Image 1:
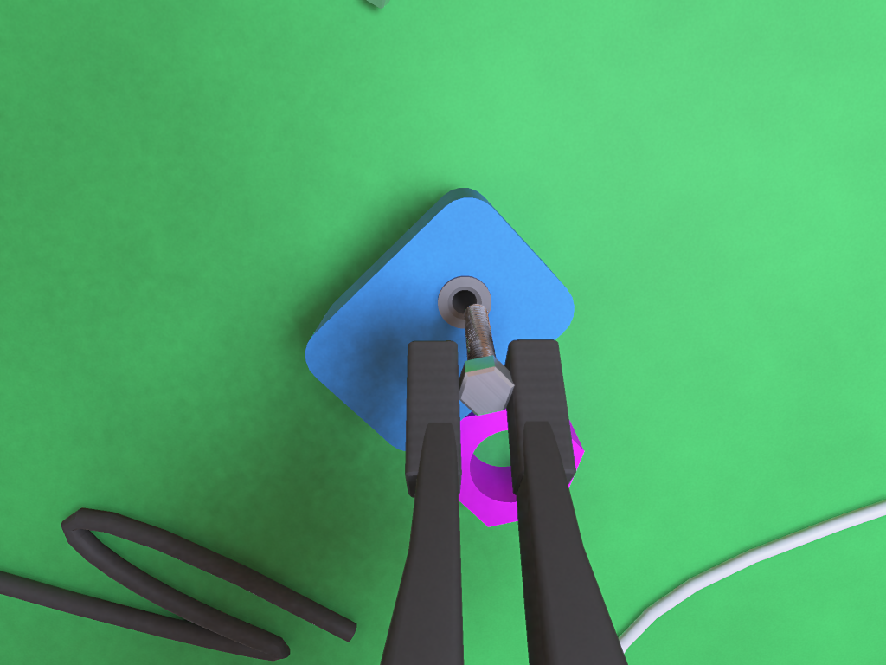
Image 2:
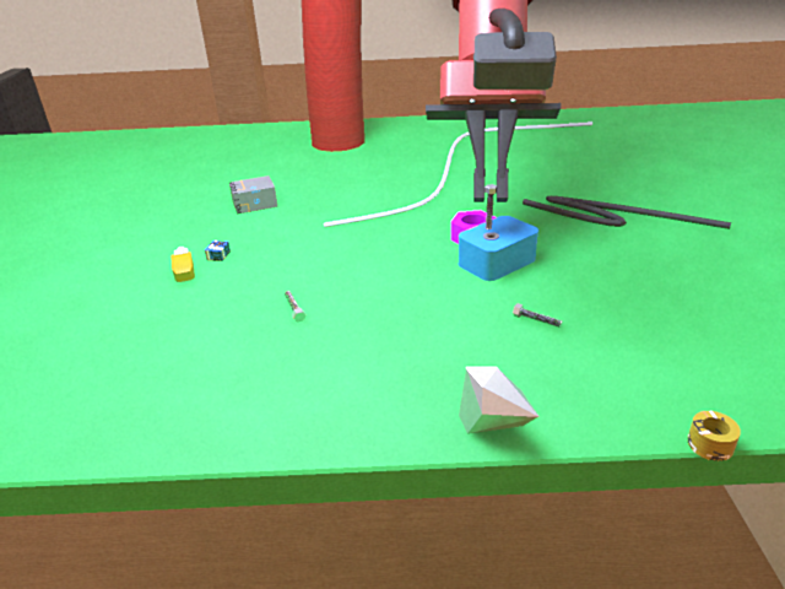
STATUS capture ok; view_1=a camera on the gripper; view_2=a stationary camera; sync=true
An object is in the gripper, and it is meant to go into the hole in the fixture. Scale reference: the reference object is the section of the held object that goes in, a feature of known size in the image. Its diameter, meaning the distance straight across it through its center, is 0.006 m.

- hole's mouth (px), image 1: (464, 303)
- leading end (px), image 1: (476, 314)
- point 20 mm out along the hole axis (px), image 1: (468, 327)
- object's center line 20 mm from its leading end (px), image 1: (480, 349)
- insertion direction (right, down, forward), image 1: [-0.01, -0.32, 0.95]
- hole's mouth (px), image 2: (491, 235)
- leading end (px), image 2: (488, 228)
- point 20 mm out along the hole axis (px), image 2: (492, 214)
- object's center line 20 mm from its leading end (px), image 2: (489, 206)
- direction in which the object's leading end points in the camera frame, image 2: [0.02, 0.88, 0.47]
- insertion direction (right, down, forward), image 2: [0.04, 0.84, 0.54]
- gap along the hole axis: 6 mm
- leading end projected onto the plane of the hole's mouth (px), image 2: (488, 235)
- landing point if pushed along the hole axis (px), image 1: (474, 307)
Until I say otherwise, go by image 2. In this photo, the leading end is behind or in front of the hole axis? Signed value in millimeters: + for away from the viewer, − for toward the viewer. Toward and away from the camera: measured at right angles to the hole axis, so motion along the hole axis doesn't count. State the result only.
+1
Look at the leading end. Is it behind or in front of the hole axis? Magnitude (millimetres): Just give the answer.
1 mm behind
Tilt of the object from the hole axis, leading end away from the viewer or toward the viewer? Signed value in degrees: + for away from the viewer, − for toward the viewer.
-5
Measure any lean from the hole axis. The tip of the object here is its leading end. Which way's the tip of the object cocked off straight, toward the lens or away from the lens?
Toward
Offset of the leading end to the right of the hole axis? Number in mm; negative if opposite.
-3
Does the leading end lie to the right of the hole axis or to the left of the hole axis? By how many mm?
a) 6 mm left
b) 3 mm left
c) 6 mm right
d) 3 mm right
b
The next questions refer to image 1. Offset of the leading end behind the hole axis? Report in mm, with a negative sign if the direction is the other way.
+2
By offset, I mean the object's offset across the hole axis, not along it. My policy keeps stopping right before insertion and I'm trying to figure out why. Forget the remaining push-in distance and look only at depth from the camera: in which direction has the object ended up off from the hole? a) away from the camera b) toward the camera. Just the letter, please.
a
